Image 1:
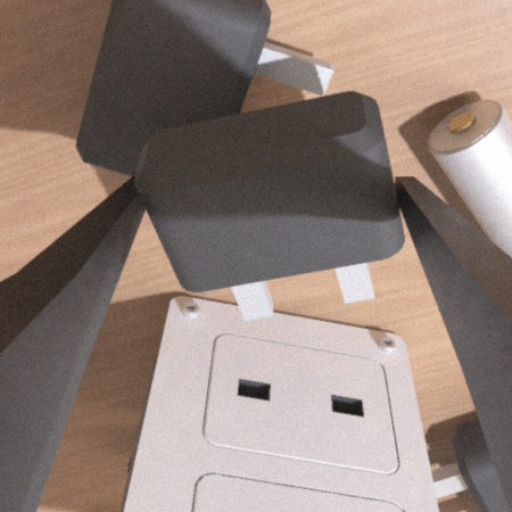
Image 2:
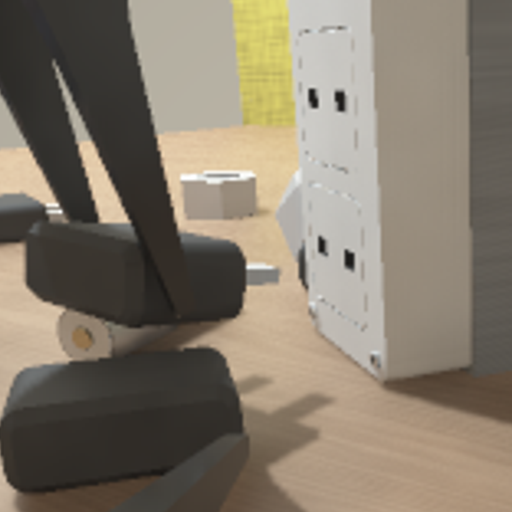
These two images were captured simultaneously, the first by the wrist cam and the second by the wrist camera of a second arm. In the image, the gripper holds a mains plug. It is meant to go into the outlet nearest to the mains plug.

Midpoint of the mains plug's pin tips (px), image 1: (308, 304)
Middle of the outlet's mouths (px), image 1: (301, 397)
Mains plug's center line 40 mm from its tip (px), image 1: (263, 162)
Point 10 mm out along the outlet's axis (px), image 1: (310, 365)
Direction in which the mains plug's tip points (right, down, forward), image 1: [0.24, 0.80, 0.55]
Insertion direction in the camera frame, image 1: [-0.20, 0.89, 0.42]
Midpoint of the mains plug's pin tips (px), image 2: (244, 268)
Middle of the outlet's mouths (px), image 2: (335, 253)
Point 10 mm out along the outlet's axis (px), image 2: (300, 257)
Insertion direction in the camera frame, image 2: [0.89, -0.16, 0.42]
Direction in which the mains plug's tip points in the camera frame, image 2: [0.61, -0.10, 0.79]
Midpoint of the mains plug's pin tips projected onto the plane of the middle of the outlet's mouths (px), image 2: (340, 256)
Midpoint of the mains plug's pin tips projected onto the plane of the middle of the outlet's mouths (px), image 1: (283, 393)
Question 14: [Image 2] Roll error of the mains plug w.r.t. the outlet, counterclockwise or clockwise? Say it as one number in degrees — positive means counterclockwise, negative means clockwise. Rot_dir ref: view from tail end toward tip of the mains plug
1
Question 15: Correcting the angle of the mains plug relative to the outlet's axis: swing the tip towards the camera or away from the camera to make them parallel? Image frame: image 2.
Towards
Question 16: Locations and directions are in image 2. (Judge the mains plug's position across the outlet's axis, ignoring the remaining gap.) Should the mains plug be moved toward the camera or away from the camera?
away from the camera
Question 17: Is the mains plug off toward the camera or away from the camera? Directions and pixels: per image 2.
toward the camera
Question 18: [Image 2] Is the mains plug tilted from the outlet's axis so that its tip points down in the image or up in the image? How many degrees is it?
Down, 4 degrees
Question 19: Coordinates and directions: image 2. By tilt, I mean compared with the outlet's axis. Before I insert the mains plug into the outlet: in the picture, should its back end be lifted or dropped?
Dropped
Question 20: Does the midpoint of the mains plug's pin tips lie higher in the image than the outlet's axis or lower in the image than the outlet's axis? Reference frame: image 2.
Lower
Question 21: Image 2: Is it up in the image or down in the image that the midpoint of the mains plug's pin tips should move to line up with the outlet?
Up
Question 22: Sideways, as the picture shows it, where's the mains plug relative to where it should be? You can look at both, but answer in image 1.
Too far left
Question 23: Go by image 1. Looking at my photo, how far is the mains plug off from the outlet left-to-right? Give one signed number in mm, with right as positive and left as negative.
-4 mm
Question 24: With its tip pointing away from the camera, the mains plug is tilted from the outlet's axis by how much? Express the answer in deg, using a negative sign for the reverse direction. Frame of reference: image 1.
16
